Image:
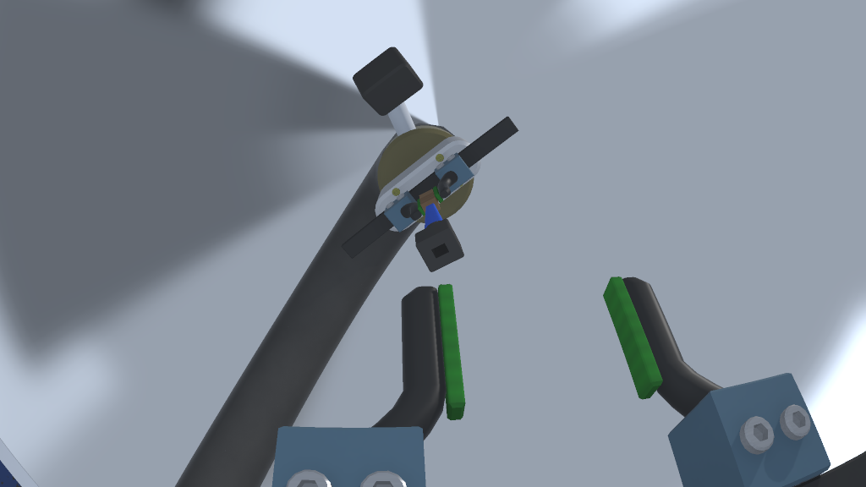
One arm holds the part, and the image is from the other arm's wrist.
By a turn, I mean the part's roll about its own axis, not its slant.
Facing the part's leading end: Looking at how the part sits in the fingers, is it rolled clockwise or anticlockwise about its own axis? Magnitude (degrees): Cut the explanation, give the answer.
11 deg clockwise
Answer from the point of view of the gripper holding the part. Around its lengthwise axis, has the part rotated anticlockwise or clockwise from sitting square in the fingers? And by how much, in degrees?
11 deg anticlockwise
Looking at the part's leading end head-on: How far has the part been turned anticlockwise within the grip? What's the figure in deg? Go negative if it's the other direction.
-11
